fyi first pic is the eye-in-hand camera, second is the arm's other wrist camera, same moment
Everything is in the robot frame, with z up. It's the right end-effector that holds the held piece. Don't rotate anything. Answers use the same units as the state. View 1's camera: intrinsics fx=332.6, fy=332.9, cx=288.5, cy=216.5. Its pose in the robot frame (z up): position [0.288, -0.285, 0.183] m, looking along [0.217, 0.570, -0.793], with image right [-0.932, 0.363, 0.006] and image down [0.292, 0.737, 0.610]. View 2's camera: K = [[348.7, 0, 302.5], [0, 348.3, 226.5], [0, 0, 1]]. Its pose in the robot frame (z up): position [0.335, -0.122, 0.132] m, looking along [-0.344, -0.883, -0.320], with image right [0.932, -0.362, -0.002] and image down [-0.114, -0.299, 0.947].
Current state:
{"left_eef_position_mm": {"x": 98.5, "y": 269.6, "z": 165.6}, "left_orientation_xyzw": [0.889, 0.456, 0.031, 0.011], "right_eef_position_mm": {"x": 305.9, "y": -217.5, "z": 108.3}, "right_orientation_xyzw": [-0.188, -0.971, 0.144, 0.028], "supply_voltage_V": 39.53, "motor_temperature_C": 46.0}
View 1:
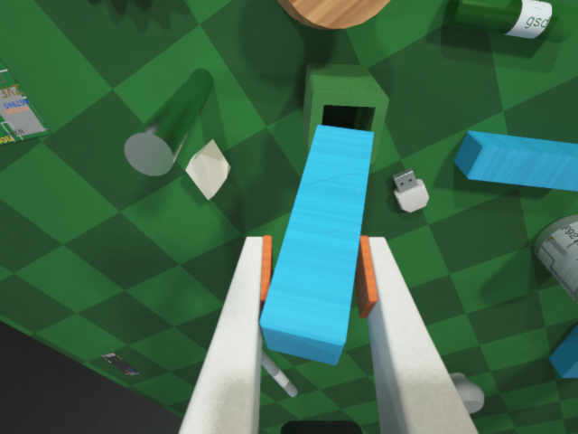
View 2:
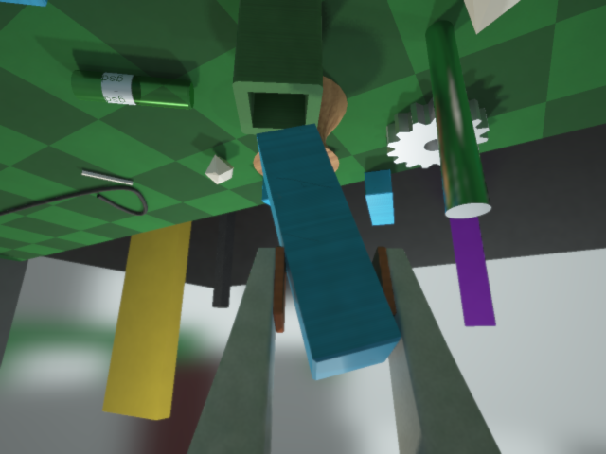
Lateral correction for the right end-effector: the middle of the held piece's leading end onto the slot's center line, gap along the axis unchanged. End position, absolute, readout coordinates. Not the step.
{"x": 302.5, "y": -216.4, "z": 108.3}
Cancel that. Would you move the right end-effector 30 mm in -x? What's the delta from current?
{"x": -30.0, "y": 0.0, "z": 0.0}
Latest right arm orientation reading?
[-0.188, -0.971, 0.144, 0.028]
